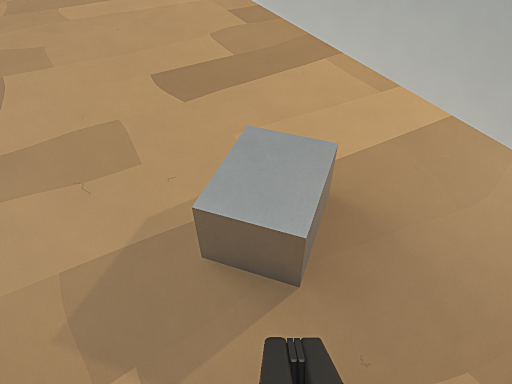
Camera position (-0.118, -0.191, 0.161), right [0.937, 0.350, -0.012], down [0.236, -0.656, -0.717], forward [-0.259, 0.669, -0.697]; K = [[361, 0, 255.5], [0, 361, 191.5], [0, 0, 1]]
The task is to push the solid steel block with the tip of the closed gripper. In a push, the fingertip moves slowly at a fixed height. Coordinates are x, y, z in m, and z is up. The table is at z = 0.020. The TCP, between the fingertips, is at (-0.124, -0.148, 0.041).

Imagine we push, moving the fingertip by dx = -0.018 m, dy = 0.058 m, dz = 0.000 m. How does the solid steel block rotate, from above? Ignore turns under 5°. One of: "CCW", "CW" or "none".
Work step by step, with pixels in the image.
The push goes from (293, 369) to (290, 222).
In the image, it goes mostly up.
The center of mass is at (271, 199). Projected to the push's height, it's at (271, 193).
The push's line passes right of the center of mass.
Pushing up, right of the center of mass, turns it counterclockwise.
Answer: CCW

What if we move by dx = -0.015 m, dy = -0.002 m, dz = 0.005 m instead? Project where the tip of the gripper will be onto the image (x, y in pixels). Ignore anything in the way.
(246, 353)

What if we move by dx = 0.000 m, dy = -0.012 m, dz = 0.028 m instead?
(286, 372)

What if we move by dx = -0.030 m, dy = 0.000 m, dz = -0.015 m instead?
(212, 355)
